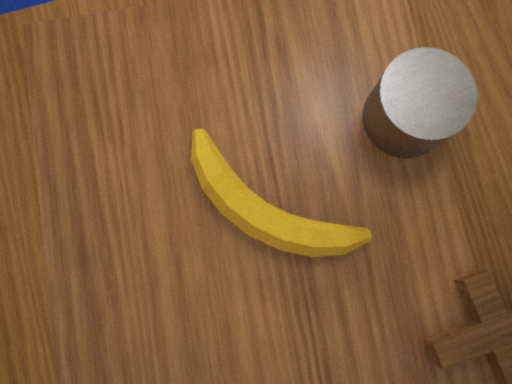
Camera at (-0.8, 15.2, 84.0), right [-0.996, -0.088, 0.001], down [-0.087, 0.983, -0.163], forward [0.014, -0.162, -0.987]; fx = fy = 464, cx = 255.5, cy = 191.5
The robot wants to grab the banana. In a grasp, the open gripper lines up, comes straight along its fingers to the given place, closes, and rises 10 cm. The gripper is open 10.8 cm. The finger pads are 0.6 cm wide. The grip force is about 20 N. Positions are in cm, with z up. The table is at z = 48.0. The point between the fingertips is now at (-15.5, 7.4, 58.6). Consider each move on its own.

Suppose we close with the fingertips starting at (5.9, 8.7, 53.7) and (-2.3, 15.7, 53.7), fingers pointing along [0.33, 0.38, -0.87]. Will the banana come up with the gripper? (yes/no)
no

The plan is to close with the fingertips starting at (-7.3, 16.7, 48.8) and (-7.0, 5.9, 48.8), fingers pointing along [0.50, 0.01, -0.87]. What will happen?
A finger hits the steel cylinder on the way in.

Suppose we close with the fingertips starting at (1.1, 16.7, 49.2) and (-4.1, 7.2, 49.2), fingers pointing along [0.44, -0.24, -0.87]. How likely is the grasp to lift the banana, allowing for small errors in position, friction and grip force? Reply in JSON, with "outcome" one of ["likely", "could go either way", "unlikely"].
{"outcome": "likely"}

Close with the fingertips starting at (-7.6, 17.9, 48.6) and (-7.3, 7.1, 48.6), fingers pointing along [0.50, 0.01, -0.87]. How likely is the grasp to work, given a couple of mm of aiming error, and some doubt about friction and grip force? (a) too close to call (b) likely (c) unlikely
b
